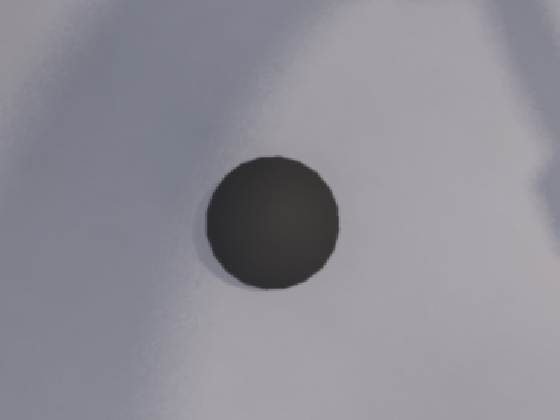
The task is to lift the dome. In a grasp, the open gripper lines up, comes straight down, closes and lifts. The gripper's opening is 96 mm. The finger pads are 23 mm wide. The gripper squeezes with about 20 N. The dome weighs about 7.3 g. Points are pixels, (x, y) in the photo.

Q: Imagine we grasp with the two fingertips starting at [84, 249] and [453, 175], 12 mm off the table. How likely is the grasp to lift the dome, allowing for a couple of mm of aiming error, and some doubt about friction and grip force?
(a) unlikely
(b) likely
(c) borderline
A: c
